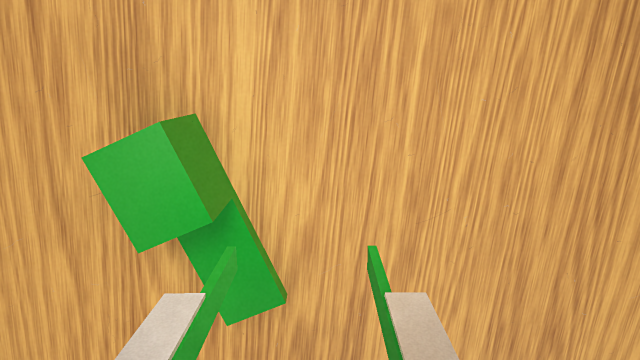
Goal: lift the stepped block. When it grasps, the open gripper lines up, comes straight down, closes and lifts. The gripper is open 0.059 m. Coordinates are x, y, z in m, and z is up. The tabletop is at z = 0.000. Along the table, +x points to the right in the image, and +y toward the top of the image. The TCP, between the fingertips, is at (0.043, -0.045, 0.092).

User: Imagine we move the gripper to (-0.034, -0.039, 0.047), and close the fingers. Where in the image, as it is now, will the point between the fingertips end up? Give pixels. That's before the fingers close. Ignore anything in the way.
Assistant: (169, 212)

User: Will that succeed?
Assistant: Yes

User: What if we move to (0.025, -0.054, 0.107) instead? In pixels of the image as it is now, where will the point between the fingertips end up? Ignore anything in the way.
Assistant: (257, 293)

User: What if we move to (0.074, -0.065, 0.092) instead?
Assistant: (370, 296)

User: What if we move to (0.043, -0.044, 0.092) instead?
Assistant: (301, 254)

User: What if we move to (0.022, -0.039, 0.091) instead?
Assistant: (256, 244)

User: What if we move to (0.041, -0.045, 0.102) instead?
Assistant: (294, 267)

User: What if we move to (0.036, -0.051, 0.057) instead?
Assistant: (293, 239)

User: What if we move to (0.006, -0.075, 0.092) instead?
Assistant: (224, 314)
